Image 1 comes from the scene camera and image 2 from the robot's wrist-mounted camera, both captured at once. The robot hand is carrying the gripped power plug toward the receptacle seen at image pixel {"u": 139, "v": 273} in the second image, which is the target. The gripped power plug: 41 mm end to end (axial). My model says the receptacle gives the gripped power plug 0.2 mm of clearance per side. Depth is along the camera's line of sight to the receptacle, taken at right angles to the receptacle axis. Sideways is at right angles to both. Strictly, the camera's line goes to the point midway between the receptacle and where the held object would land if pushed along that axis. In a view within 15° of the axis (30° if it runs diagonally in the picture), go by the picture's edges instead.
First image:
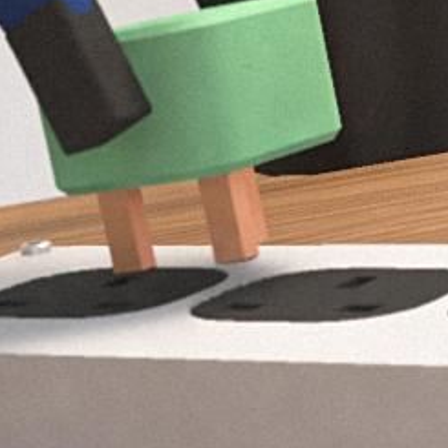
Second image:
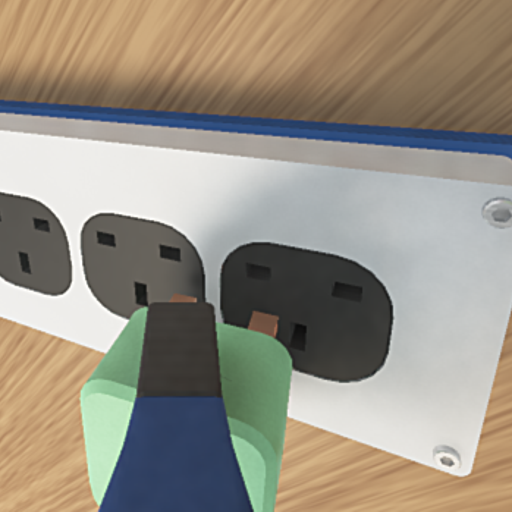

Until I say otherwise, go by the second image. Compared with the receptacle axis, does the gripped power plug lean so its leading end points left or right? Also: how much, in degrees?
Left, 4.9°
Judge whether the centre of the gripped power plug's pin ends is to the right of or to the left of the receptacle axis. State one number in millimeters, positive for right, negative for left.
+30
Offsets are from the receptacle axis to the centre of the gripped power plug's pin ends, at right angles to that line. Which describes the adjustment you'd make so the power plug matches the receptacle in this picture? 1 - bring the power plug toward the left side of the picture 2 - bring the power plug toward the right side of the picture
1
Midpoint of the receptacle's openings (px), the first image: (330, 293)
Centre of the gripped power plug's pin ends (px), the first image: (219, 254)
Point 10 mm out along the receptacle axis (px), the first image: (323, 233)
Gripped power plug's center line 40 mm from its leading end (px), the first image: (170, 22)
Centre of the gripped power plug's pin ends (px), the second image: (223, 337)
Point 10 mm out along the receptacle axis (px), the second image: (121, 292)
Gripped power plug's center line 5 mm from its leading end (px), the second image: (218, 350)
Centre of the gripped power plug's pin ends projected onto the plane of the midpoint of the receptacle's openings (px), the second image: (228, 328)
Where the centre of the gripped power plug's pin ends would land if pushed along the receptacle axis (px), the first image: (223, 277)
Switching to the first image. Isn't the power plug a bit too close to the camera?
No
